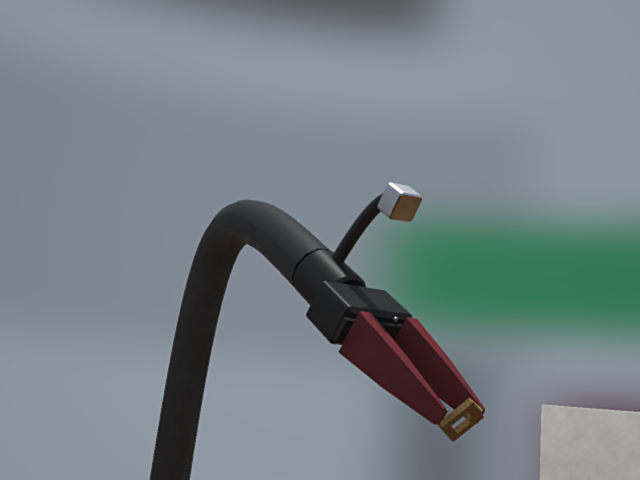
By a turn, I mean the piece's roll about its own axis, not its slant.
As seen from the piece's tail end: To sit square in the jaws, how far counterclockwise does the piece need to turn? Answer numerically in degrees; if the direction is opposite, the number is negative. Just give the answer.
-29.0
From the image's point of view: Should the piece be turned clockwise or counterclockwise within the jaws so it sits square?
Counterclockwise
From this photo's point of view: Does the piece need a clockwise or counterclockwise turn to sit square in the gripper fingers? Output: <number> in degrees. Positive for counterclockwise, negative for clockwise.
29.0
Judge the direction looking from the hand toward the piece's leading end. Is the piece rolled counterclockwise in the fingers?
Yes
